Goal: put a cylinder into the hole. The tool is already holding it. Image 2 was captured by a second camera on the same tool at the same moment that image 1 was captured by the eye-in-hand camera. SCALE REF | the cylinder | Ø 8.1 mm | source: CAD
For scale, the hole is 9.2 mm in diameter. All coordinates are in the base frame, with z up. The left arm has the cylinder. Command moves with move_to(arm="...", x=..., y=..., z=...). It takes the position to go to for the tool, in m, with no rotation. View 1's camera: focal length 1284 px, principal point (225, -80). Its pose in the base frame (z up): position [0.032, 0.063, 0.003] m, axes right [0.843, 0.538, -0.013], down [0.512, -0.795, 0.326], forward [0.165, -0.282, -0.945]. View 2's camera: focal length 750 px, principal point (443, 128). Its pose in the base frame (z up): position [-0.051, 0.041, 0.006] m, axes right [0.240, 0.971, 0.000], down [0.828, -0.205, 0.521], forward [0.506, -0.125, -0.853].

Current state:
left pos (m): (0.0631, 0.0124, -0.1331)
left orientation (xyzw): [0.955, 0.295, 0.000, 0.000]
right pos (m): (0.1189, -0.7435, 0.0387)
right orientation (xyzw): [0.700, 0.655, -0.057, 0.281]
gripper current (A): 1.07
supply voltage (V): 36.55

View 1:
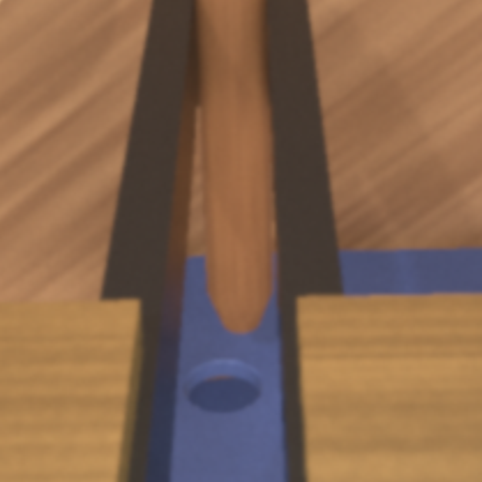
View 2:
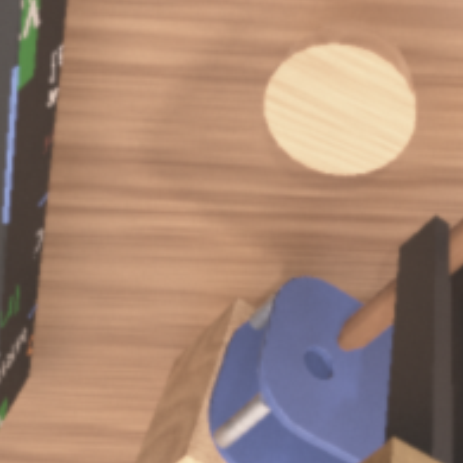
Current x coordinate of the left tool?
0.0631 m
